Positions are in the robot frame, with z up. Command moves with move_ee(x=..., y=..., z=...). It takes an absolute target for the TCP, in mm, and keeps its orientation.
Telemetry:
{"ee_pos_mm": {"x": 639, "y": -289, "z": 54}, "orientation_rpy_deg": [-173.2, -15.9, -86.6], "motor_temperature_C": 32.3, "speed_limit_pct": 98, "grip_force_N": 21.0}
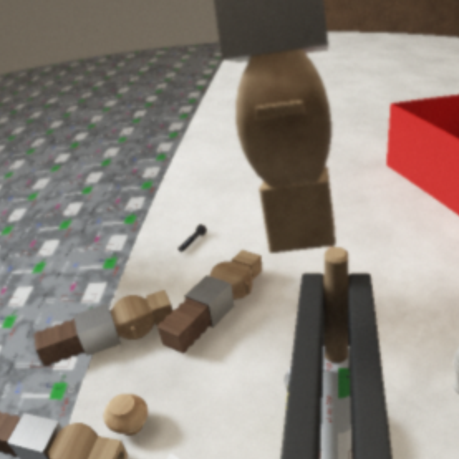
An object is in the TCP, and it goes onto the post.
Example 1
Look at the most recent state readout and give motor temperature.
32.3 C
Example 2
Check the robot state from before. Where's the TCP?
{"x": 639, "y": -289, "z": 54}
